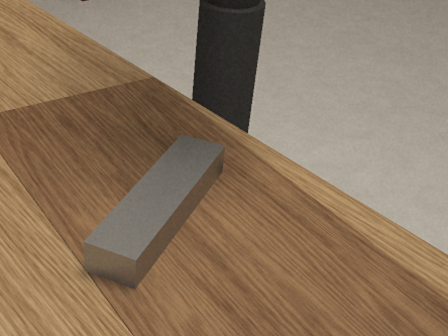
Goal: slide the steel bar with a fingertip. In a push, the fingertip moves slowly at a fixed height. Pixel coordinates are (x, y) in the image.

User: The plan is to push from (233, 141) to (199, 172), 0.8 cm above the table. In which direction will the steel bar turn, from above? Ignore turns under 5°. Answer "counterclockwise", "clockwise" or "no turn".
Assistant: no turn
